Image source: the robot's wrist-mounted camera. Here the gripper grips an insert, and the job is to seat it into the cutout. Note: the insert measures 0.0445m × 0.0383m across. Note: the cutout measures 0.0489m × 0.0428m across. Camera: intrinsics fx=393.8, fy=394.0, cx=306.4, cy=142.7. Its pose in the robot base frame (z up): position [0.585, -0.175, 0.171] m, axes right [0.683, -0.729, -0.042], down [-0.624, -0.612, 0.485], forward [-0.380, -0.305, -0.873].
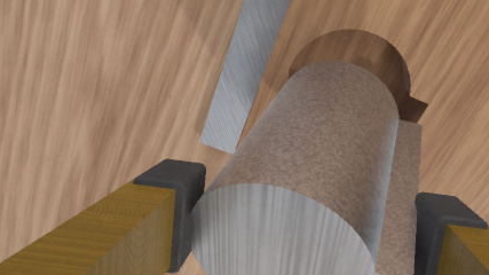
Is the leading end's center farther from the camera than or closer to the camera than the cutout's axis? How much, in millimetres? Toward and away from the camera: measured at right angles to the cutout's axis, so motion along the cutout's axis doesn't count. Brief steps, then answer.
Leading end at (336, 119), cutout at (347, 92)
Gap along the axis ≈ 15.7 mm
Pushed straight in, it lands at (335, 99)
Its miss has a component of 6.0 px farther from the camera
Scale that way ≈ 2.71 px/mm
Offset = 6.0 / 2.71 = 2.2 mm
Final answer: farther, 2.2 mm

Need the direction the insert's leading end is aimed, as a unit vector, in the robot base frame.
[0.21, -0.11, -0.97]

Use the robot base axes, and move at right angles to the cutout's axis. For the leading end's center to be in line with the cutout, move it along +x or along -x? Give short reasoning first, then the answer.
Move right ≈ 4.4 mm, along [0.77, -0.64, 0.00]
Move farther from the camera ≈ -2.2 mm, along [-0.64, -0.77, 0.00]
x: 4.4 × 0.77 + -2.2 × -0.64 = 4.8 mm
Final answer: +x

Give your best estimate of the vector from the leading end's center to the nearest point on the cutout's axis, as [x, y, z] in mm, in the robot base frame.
[4.8, -1.1, 0.0]

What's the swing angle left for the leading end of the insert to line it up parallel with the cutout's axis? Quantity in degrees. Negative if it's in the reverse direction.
13

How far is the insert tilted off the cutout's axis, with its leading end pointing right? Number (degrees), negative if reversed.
13

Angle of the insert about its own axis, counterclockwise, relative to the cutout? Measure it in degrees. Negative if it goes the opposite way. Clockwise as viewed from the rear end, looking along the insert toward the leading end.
15

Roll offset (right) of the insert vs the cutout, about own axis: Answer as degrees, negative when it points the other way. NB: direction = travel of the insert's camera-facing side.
-15

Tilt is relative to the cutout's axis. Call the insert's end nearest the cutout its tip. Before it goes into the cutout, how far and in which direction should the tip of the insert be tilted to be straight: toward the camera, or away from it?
3° away from the camera

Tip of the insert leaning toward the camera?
Yes

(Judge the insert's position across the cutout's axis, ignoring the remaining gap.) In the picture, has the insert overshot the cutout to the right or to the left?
It has overshot to the left.

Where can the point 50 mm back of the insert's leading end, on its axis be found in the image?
(287, 235)

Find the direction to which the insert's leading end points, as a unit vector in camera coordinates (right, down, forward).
[0.26, -0.54, 0.80]

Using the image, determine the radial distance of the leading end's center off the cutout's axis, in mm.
4.9 mm

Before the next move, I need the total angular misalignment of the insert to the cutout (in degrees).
14 deg
